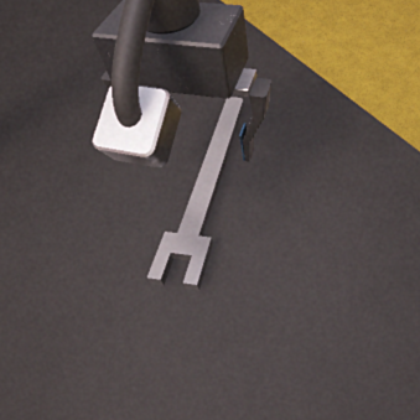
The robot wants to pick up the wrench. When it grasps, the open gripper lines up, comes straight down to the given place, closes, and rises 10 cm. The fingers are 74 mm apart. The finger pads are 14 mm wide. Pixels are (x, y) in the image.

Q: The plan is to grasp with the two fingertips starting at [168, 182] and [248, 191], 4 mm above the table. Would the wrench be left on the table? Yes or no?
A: No
